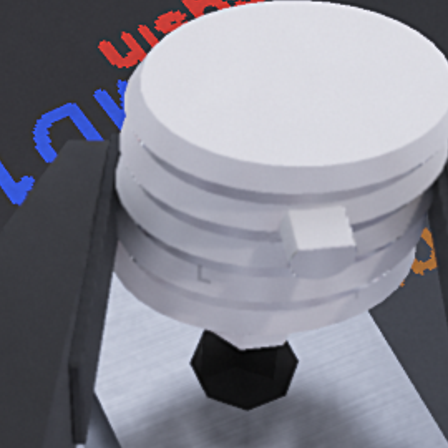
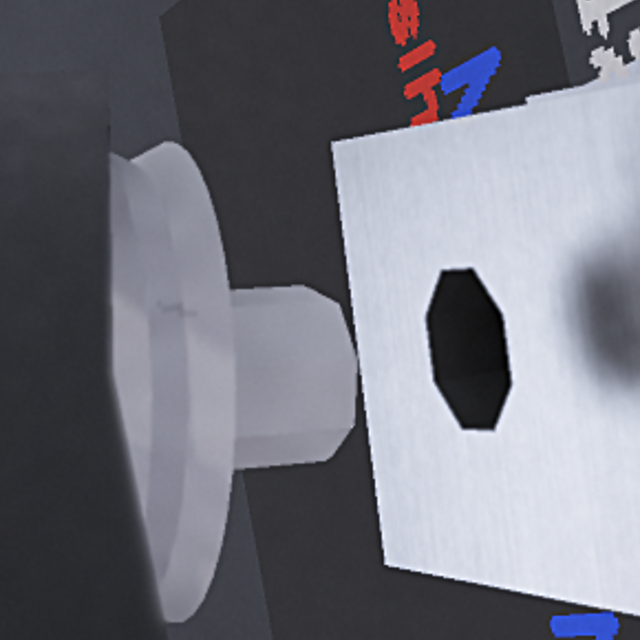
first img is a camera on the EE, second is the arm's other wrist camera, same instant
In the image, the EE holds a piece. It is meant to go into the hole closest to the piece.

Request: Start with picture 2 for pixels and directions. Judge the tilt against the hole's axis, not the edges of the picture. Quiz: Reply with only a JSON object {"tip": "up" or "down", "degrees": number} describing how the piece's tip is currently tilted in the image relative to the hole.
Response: {"tip": "down", "degrees": 4}
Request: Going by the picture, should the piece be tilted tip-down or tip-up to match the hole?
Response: tip-up
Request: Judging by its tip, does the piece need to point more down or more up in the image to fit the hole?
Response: up
